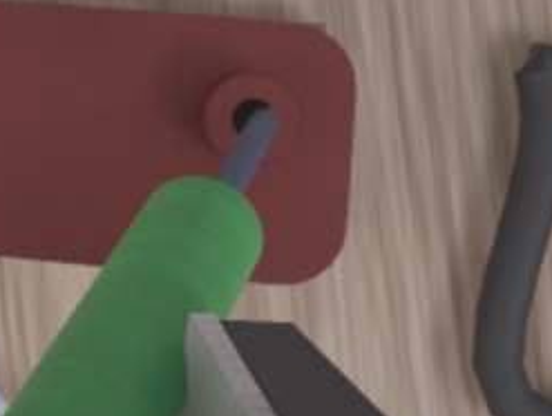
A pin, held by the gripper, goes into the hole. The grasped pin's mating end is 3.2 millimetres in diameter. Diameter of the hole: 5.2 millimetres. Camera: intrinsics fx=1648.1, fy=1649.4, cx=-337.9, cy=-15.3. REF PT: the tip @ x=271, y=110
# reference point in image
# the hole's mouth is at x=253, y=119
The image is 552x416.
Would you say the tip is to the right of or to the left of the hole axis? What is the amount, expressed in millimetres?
0.2 mm right
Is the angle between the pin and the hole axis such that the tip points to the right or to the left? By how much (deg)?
19.2° right
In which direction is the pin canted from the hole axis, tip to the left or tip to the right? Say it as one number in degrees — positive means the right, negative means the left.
19.2
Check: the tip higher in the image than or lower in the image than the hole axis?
higher
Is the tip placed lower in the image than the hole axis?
no
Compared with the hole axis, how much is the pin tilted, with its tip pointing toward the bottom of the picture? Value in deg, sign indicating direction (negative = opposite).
-17.3
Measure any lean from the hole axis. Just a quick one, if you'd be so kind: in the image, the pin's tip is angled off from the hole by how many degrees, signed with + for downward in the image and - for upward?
-17.3°
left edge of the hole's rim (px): x=231, y=119
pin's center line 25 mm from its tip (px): x=227, y=186
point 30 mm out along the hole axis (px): x=300, y=127
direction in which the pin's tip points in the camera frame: [0.49, -0.26, 0.83]
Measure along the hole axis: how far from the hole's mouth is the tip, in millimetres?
Hard to tell from nearly end-on: roughly 0 to 21 mm. A look from the side would settle it.
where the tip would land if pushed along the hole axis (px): x=255, y=108
